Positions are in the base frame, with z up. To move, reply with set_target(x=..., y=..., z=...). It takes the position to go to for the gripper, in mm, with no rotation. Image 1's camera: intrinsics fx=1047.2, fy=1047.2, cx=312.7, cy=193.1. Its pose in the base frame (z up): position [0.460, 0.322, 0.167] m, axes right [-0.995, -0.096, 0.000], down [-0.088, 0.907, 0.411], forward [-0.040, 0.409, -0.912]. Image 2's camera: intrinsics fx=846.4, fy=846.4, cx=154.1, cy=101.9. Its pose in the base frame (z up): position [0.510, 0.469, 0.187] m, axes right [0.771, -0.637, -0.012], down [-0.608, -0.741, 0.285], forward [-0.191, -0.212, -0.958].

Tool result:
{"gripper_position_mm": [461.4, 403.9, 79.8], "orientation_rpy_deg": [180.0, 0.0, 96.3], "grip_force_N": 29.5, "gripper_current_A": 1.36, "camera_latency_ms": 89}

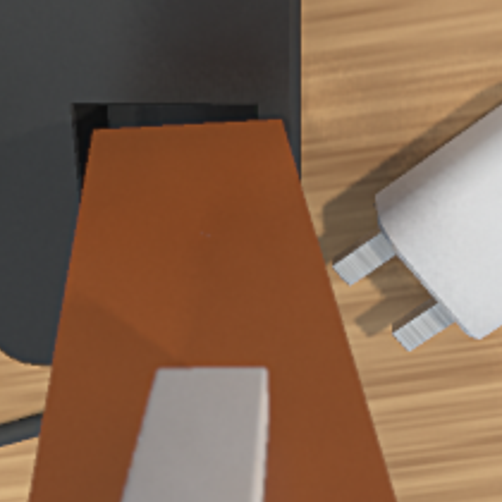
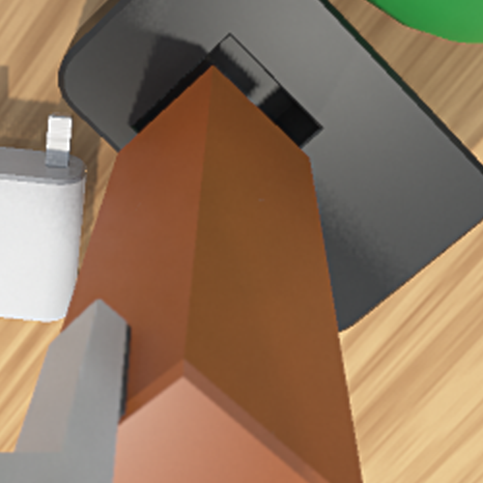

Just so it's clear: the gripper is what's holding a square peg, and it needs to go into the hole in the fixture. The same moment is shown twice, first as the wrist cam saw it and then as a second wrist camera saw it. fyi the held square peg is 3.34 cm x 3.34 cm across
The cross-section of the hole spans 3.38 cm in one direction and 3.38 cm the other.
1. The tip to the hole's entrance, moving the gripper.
set_target(x=467.1, y=404.4, z=71.6)
